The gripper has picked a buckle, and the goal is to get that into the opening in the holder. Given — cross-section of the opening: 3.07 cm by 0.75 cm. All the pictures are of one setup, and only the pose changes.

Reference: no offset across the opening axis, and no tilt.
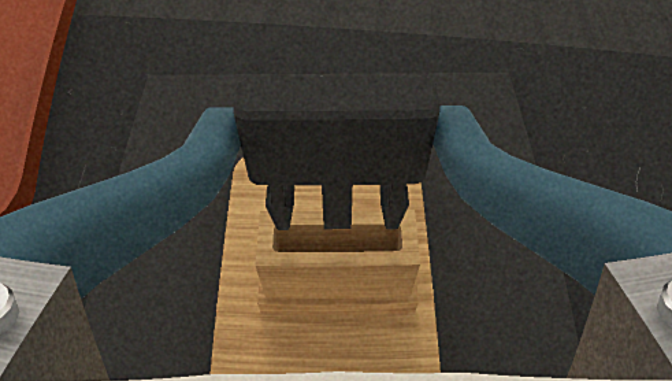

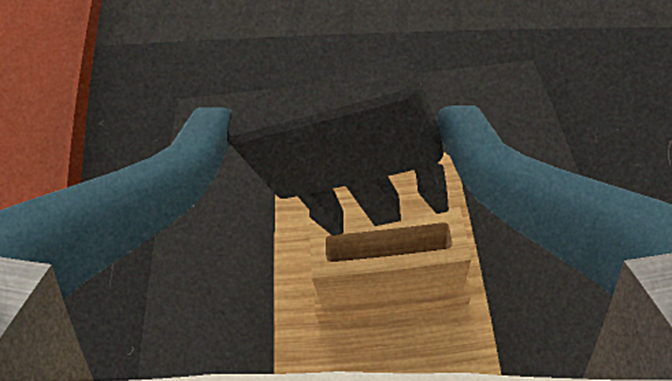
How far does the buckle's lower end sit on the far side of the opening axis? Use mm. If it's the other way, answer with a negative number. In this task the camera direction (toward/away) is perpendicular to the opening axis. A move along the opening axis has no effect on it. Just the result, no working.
0.0
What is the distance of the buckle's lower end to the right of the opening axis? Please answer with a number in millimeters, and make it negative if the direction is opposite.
0.1
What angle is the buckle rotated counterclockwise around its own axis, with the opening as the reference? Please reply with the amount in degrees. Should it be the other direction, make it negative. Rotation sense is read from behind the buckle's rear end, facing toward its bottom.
-3
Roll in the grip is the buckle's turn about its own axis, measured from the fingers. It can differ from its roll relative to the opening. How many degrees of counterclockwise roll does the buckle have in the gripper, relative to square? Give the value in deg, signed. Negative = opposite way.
0
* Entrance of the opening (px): [388, 242]
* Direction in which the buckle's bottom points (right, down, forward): [0.37, 0.65, 0.66]

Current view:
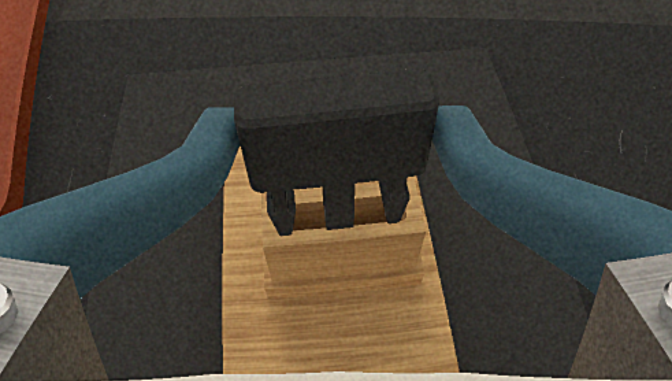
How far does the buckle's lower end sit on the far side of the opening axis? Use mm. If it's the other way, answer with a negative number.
-5.3
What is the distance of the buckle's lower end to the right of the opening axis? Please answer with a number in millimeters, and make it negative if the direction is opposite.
-0.8
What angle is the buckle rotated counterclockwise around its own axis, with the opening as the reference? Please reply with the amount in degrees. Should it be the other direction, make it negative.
1
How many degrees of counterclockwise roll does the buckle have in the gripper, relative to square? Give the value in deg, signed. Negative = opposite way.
7
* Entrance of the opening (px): [341, 212]
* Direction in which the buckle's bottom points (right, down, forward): [0.01, 0.70, 0.71]

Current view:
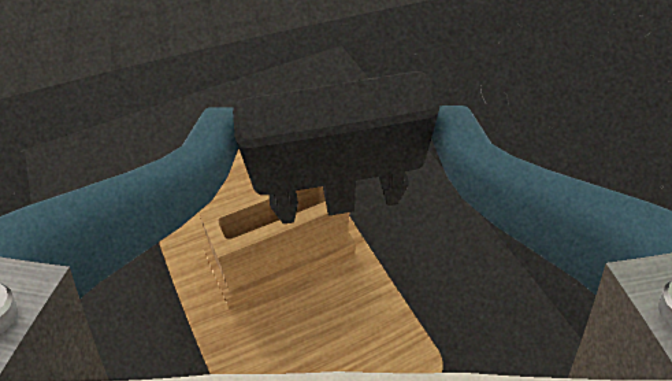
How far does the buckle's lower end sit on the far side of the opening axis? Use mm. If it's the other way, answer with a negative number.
-11.6
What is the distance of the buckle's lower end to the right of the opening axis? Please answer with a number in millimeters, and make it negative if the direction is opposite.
15.9
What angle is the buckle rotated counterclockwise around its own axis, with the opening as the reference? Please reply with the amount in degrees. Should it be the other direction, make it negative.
-17
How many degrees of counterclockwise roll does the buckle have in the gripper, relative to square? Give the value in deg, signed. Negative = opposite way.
10
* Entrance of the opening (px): [274, 209]
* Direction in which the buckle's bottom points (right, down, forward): [0.01, 0.59, 0.81]

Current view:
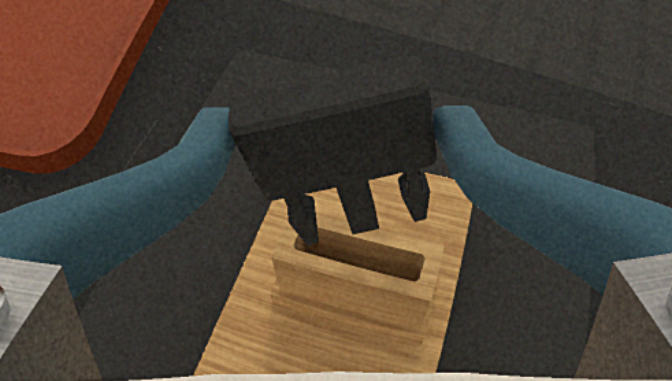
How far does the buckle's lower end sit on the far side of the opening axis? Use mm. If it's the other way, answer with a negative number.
2.4
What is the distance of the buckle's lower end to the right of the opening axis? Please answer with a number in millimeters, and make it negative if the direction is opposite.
0.6
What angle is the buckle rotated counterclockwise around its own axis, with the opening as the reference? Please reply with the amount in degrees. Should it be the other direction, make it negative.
25
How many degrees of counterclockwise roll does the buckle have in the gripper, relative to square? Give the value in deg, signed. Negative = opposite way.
7
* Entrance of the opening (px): [358, 252]
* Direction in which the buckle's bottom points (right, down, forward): [0.20, 0.72, 0.66]

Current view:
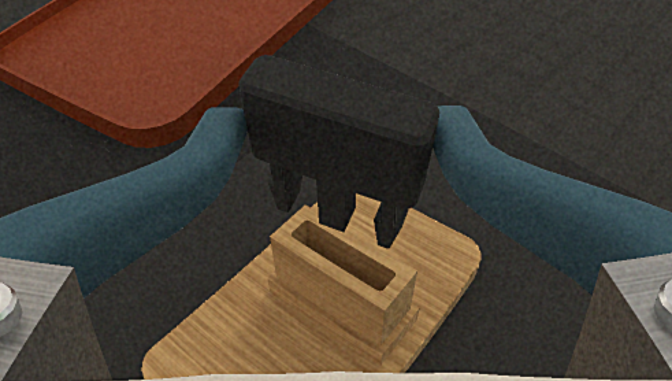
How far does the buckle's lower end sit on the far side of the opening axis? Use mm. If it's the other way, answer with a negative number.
-7.8
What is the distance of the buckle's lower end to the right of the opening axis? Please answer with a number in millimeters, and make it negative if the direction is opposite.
-1.0
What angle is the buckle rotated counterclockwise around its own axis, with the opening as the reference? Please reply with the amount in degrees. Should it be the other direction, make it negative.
15
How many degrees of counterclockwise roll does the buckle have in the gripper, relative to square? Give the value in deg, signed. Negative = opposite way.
-23
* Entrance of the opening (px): [341, 254]
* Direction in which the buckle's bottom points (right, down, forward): [0.01, 0.70, 0.71]

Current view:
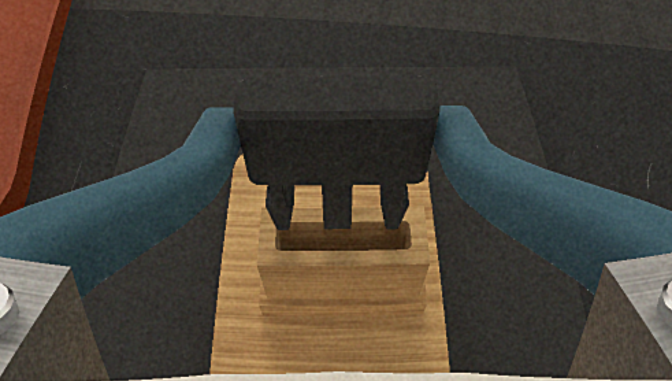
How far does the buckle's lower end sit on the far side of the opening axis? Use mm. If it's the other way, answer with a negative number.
2.5
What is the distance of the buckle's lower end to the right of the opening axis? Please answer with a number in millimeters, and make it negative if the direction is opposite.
-1.3
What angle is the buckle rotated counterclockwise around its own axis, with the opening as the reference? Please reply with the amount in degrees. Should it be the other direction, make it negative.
0
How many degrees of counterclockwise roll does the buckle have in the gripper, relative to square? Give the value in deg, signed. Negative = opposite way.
0
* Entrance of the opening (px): [343, 236]
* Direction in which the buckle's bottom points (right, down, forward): [0.01, 0.70, 0.71]

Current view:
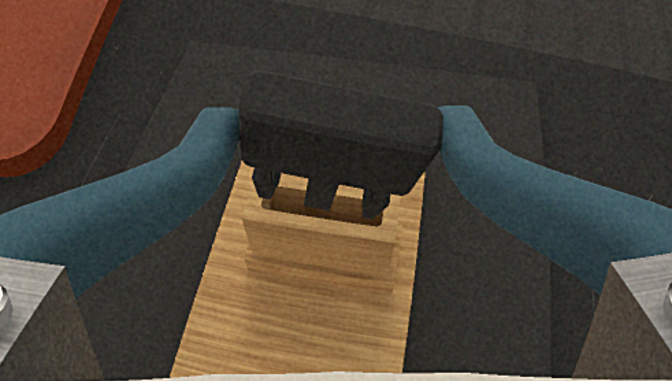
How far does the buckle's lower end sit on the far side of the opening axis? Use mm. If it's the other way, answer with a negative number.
-4.4
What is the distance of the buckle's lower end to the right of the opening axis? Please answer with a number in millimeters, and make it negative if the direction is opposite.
-0.8
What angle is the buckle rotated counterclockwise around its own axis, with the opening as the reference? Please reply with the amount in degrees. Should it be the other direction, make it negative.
2
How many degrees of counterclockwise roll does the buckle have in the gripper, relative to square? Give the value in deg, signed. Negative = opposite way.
-9
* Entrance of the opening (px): [322, 205]
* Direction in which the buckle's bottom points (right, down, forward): [-0.13, 0.54, 0.83]
